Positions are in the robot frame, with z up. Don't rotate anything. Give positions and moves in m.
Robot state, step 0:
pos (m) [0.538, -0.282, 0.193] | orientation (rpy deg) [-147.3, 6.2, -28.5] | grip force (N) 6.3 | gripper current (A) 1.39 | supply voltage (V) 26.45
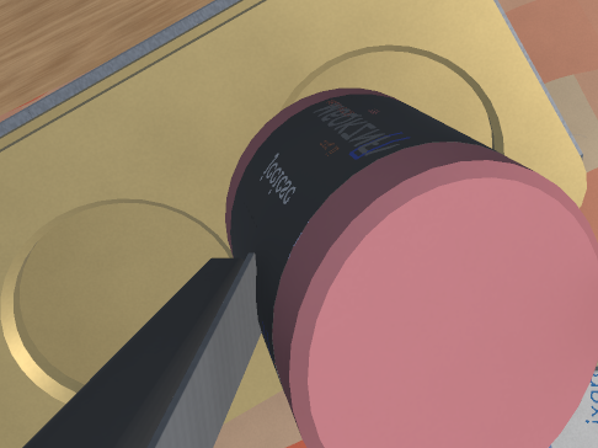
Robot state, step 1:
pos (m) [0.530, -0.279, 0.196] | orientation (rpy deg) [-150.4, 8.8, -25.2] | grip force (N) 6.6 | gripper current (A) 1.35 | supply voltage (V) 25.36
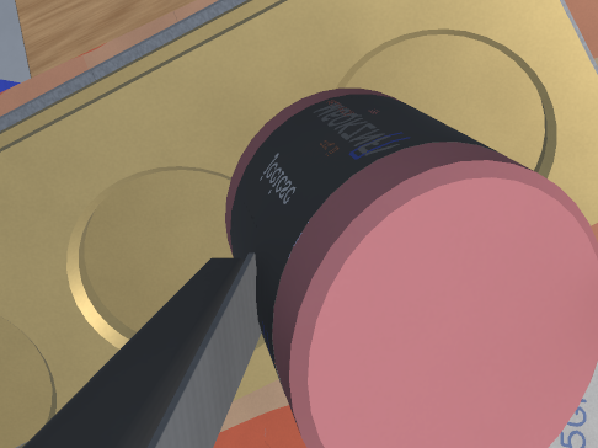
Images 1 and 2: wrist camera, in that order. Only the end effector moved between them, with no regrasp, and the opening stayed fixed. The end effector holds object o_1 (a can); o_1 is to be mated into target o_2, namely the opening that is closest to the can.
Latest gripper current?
1.35 A
